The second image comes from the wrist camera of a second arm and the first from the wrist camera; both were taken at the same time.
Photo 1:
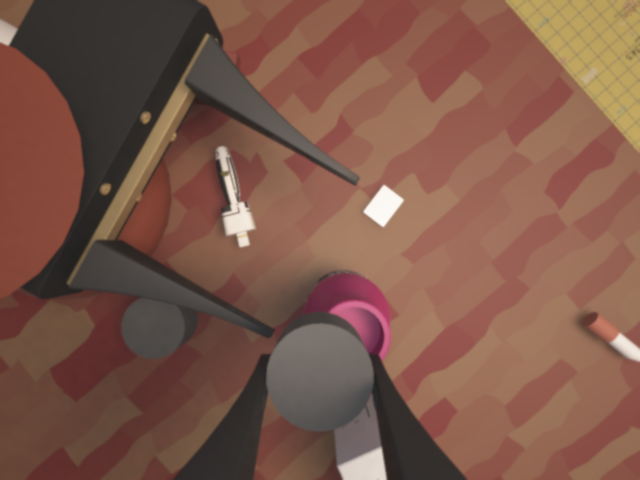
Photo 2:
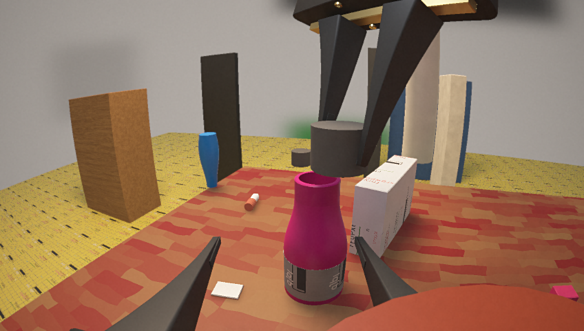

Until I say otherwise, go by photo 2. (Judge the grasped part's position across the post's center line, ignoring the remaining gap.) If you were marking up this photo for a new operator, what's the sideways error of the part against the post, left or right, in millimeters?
Right, 12.5 mm
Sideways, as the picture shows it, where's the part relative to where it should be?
Too far right
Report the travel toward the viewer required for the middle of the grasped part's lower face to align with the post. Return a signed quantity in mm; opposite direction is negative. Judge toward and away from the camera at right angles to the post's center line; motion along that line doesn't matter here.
-7.2
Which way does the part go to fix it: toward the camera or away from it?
Away from the camera, 7.2 mm.
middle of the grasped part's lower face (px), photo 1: (319,357)
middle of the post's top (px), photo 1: (354,336)
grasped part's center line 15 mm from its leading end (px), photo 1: (319,368)
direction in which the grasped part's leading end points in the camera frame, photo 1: [0.00, 0.02, 1.00]
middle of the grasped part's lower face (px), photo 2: (339,168)
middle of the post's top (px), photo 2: (317,177)
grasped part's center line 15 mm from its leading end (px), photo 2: (340,142)
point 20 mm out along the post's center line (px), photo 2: (318,145)
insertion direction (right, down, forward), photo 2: [0.01, 0.96, 0.29]
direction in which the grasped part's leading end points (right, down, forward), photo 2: [0.01, 0.96, 0.29]
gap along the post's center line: 8.8 mm
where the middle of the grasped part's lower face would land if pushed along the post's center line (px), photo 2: (338,182)
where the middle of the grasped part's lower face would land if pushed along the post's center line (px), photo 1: (319,351)
